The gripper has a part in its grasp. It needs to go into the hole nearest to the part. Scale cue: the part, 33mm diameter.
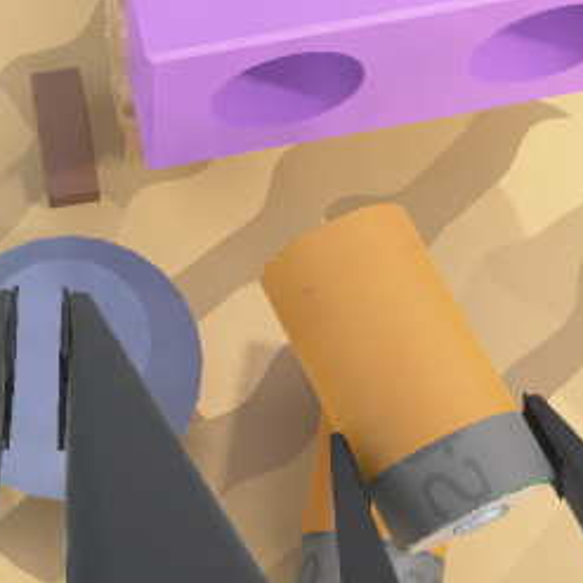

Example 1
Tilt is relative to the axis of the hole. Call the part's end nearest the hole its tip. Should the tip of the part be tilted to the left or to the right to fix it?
The tip should be tilted to the right.
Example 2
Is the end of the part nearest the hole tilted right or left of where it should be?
left
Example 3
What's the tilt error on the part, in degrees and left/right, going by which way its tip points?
13.1° left
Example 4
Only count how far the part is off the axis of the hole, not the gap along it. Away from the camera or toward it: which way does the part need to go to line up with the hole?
away
